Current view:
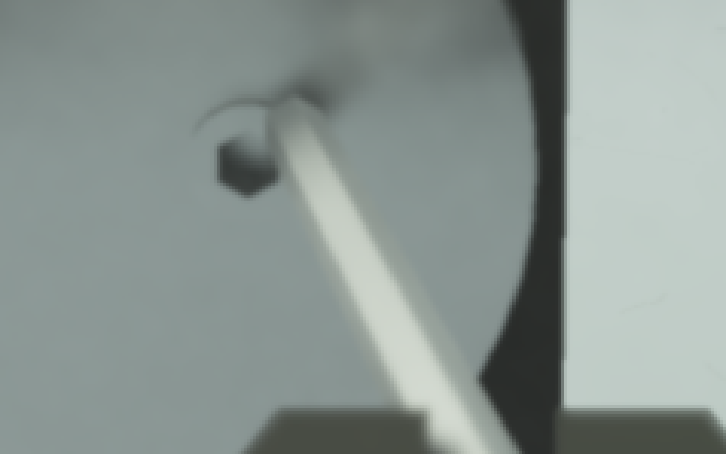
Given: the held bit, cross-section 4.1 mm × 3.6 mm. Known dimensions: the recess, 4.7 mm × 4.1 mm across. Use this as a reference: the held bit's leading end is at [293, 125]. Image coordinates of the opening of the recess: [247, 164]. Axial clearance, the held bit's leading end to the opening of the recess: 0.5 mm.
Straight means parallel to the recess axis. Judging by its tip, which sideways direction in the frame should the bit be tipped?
Right
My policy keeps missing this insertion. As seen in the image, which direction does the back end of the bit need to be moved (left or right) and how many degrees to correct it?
Left, 11 degrees
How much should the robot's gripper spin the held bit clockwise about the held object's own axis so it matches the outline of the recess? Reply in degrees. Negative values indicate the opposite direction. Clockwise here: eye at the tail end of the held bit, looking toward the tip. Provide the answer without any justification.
0
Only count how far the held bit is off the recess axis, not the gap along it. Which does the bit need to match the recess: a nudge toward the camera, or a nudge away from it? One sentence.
It needs a nudge away from the camera.
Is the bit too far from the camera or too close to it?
Too close to the camera, by 3.5 mm.
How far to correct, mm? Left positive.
2.0 mm
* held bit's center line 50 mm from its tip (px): [437, 406]
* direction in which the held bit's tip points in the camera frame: [-0.21, -0.13, 0.97]
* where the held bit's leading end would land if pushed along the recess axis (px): [293, 124]
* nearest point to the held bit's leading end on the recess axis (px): [247, 166]
